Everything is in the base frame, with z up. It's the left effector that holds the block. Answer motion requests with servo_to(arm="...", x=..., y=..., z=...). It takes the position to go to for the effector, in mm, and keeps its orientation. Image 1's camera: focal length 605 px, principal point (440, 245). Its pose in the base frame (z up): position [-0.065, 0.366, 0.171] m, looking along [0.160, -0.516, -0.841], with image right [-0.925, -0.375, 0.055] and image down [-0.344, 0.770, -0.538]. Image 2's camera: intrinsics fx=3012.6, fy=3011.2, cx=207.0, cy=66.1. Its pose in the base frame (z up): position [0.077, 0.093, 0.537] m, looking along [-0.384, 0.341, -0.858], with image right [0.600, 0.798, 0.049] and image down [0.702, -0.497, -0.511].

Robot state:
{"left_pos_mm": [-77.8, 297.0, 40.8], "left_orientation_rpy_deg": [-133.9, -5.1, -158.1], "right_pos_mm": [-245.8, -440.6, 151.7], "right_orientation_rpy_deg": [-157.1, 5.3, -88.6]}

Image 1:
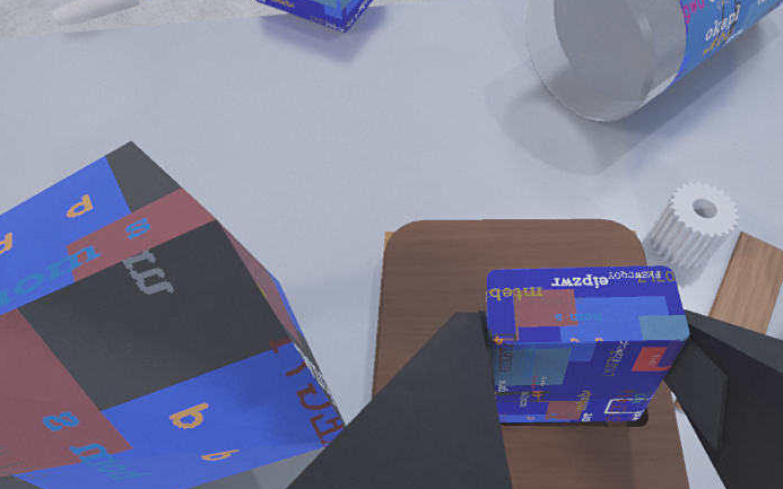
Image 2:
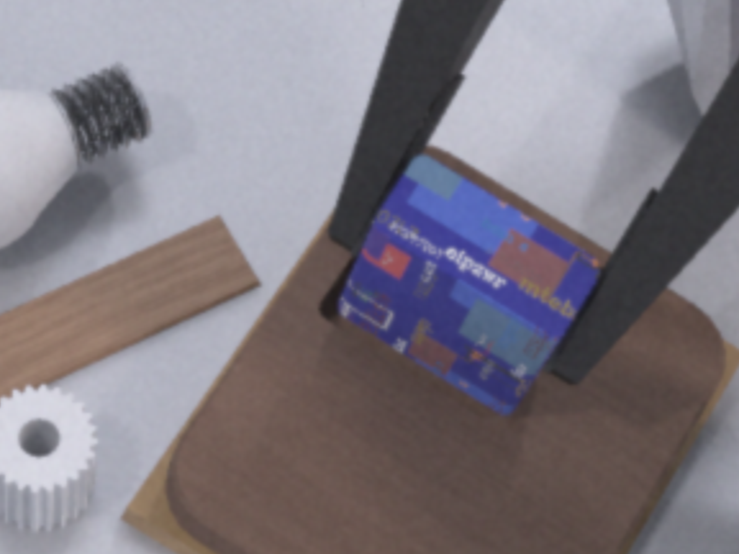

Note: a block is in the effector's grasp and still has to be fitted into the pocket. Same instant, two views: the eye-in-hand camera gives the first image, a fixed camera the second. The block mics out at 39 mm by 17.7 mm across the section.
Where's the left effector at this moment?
[-77.8, 297.0, 40.8]
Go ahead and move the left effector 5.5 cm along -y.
servo_to(arm="left", x=-77.8, y=242.0, z=40.8)
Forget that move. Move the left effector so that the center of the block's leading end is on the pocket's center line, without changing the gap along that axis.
servo_to(arm="left", x=-80.1, y=295.4, z=41.1)
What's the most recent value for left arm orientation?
[-133.9, -5.1, -158.1]
